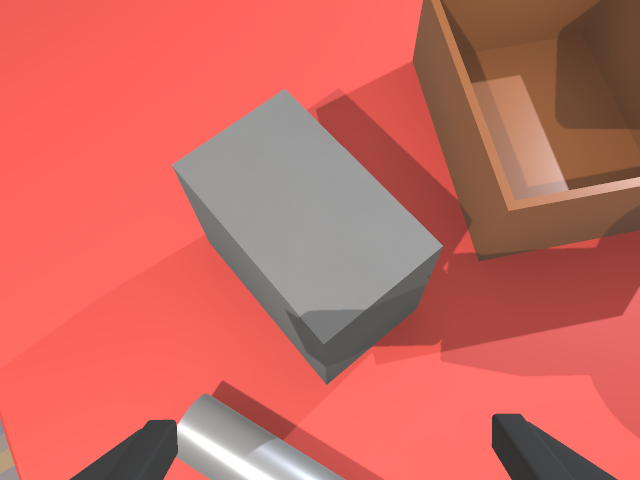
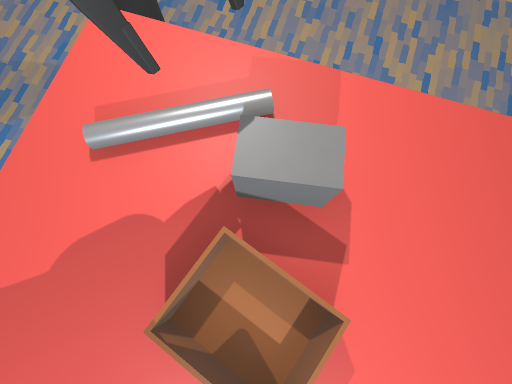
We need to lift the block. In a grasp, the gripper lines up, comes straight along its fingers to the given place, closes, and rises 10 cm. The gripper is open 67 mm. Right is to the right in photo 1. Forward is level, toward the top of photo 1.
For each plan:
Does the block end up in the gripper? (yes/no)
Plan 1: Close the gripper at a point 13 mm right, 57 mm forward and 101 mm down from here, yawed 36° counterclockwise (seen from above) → yes
